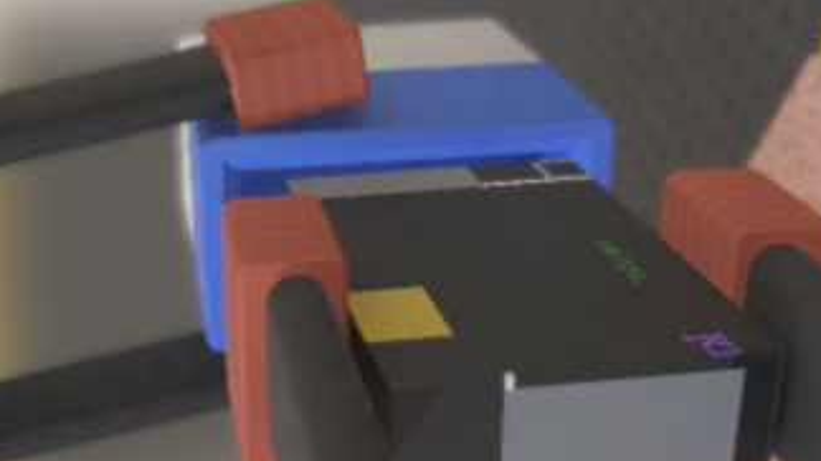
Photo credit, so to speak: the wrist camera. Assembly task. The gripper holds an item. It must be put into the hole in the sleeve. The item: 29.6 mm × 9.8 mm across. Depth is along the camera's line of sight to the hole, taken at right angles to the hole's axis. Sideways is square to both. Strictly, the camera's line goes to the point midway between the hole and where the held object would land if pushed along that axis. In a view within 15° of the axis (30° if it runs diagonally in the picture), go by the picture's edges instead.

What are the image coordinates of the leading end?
(427, 213)
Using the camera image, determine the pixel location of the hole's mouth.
(407, 237)
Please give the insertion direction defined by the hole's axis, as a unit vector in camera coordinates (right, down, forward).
[-0.07, -0.40, 0.92]
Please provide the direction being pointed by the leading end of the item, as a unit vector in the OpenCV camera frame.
[-0.11, -0.39, 0.91]
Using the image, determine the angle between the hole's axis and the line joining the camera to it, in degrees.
25
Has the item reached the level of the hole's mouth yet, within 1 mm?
no
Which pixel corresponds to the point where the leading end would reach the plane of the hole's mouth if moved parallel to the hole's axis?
(410, 186)
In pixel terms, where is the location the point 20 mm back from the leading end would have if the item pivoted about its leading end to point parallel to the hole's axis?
(476, 291)
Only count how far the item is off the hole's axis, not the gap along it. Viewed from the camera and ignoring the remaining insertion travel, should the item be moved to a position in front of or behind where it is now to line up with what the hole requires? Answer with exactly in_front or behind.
behind
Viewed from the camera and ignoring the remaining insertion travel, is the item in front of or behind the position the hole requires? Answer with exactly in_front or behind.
in_front
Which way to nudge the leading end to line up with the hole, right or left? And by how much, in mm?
3 mm left
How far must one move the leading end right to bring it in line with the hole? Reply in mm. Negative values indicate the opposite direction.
-3
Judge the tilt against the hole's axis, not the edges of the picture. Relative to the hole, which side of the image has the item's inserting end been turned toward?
Left
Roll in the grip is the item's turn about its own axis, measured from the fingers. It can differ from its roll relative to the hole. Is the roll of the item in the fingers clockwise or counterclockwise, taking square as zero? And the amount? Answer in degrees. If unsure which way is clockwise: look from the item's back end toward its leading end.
0°
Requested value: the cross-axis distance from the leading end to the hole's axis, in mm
6
